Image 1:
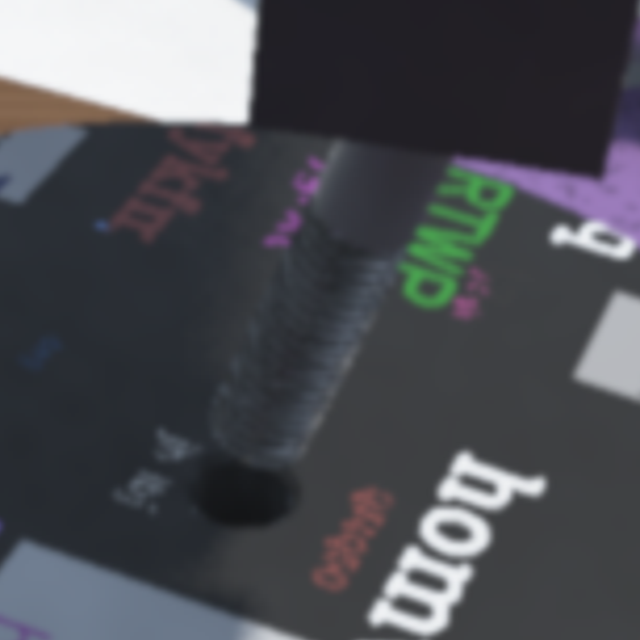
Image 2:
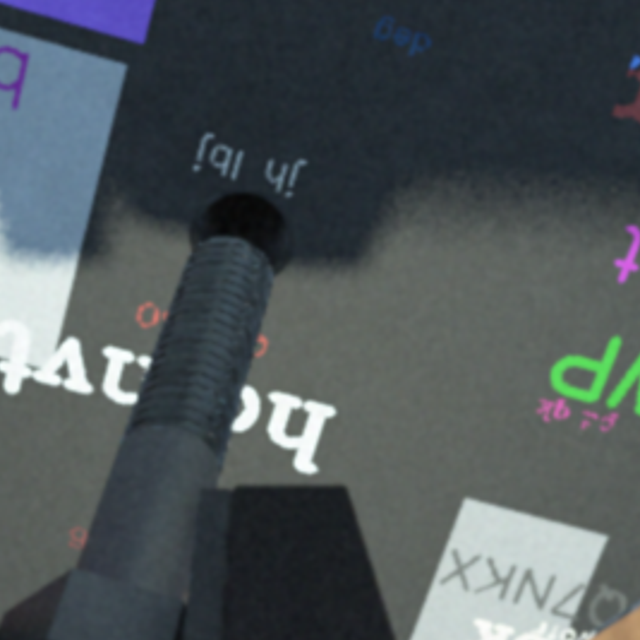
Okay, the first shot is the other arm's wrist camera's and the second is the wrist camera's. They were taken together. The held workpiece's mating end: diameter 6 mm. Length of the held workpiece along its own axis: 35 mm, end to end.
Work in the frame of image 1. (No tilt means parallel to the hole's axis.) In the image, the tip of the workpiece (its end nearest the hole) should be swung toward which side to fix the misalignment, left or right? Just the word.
right

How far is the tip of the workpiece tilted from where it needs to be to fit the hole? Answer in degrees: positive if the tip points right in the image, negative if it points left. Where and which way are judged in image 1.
-14°

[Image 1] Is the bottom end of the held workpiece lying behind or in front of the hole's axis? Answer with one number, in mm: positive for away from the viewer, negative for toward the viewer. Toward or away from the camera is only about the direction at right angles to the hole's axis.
-0.5

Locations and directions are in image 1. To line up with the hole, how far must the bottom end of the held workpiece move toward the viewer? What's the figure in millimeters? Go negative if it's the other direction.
-0.5

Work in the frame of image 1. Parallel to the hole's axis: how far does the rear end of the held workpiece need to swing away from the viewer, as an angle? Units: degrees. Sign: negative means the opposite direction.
8

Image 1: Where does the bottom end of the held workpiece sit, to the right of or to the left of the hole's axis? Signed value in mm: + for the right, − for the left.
0.5
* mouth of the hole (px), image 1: (242, 488)
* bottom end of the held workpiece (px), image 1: (256, 430)
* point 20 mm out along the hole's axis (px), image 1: (273, 205)
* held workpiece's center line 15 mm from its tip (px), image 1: (346, 250)
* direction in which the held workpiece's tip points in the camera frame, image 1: [-0.19, 0.56, 0.81]
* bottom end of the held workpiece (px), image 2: (229, 271)
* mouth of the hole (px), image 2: (242, 237)
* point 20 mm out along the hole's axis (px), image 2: (218, 369)
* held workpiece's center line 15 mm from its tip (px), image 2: (179, 429)
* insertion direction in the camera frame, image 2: [0.02, -0.37, 0.93]
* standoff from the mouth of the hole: 4.9 mm
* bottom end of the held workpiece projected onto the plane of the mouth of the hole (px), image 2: (235, 244)
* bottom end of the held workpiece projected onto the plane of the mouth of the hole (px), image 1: (249, 494)

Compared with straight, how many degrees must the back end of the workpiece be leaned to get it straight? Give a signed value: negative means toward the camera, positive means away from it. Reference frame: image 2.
-15°

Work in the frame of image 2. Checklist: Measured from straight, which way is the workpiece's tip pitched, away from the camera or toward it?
The tip is pitched 15° toward the camera.
